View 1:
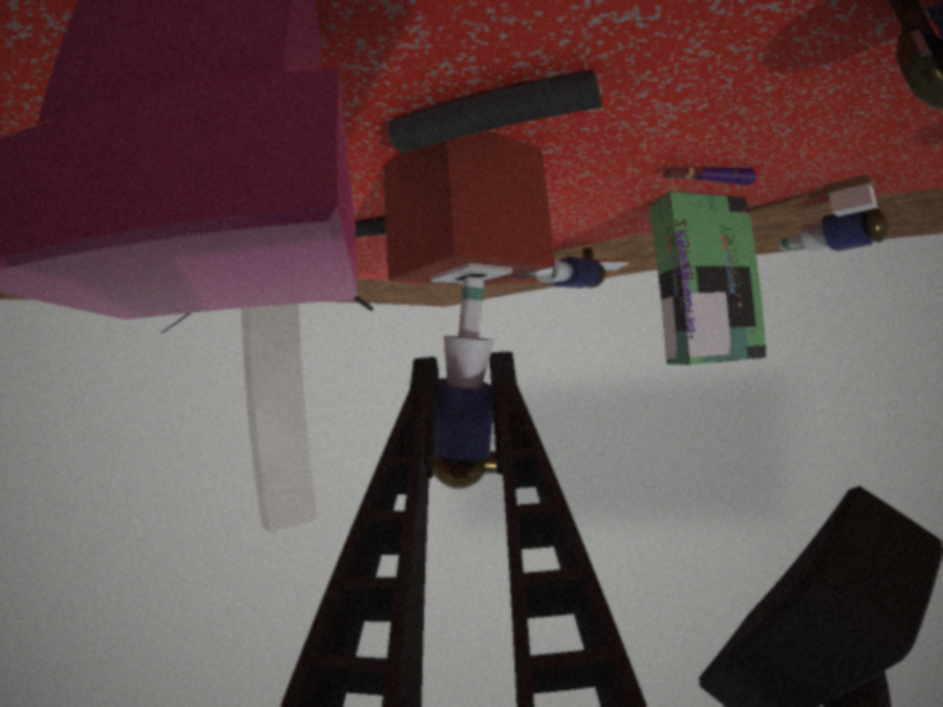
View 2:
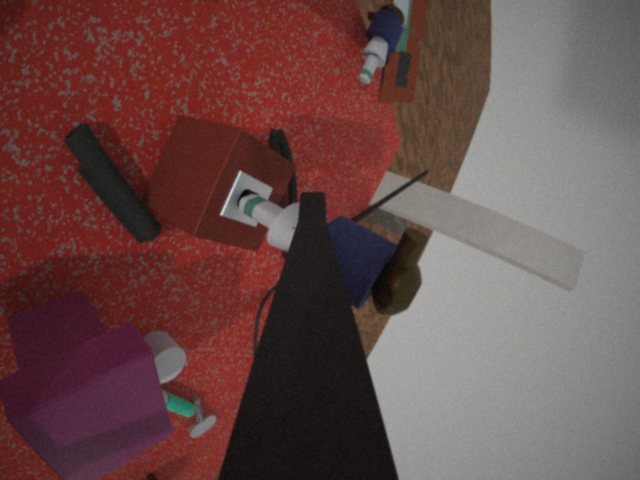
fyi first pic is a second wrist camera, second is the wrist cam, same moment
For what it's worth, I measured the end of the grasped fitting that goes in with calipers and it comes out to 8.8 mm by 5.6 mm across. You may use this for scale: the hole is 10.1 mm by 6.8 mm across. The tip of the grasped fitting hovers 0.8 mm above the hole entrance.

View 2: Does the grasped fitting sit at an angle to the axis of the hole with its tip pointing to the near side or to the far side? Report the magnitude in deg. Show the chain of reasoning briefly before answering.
If it were straight, the grasped fitting would be seen about 47° from end-on
It's seen about 57° from end-on
Its tail end leans 57 - 47 = 10° to the far side, so its tip points to the near side
Final answer: near side, 10 degrees
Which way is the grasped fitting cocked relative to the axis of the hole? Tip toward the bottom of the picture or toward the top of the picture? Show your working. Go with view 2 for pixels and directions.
Tip at (246, 201)
50 mm back along its center line: (374, 273)
If it were straight, that would be at (373, 261)
The difference has a component of 11.4 px toward the bottom of the picture
At about 3.57 px/mm, that's 11.4 / 3.57 = 3.2 mm
Its tail end leans asin(3.2 / 50) = 4° that way, so its tip points toward the top of the picture
Final answer: up
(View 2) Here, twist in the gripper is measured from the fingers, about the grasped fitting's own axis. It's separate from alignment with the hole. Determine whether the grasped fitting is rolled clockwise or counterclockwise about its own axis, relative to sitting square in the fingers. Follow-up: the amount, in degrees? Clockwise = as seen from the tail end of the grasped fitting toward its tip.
clockwise, 12 degrees
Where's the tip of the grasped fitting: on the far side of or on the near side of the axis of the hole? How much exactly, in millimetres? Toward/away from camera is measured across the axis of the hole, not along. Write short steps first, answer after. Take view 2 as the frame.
View 2: tip at (246, 201), hole at (248, 200)
View 1: tip at (473, 278), hole at (470, 277)
Let g be the gap along the axis, d the offset away from view 2's camera, and s the offset downward in view 2
s ≈ 0.6 mm
In view 2 it looks -0.7 mm out along the axis: 0.74 g + 0.67 d = -0.7
In view 1 it looks 0.4 mm out along the axis: 0.98 g + 0.14 d - 0.12 s = 0.4
Solving: g = 0.7 mm, d = -1.9 mm
Final answer: near side, 1.9 mm
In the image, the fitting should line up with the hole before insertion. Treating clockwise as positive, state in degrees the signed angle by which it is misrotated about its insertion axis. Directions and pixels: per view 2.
-28°
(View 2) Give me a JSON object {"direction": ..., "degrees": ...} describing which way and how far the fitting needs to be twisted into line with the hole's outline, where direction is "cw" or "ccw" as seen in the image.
{"direction": "cw", "degrees": 28}
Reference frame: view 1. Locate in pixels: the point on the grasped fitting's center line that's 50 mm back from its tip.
(459, 442)
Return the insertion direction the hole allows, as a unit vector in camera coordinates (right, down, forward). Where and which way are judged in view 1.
[-0.07, -1.00, 0.01]
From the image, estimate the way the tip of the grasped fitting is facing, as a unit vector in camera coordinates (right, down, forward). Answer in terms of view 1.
[0.08, -0.99, -0.08]
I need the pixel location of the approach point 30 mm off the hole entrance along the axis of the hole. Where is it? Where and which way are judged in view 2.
(316, 231)
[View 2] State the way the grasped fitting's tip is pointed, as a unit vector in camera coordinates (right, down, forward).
[-0.82, -0.46, 0.32]
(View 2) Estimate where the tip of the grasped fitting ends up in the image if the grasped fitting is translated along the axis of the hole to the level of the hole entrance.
(244, 201)
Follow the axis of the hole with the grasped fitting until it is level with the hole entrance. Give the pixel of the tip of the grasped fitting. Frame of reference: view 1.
(473, 276)
